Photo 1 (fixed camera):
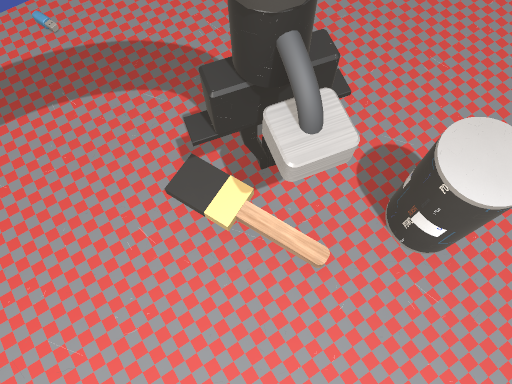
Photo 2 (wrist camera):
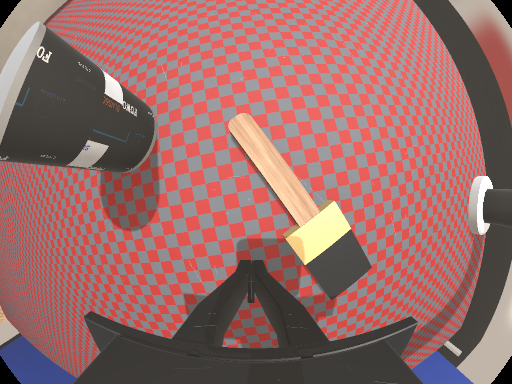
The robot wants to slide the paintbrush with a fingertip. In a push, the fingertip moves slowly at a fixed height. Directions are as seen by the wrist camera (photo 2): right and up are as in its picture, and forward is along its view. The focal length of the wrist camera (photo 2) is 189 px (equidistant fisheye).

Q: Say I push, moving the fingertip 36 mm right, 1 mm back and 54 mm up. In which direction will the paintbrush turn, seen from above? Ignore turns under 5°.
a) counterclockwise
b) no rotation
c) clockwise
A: c

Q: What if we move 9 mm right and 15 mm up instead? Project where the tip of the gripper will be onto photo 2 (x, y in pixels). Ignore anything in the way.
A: (264, 251)

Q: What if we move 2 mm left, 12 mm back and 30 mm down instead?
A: (248, 310)
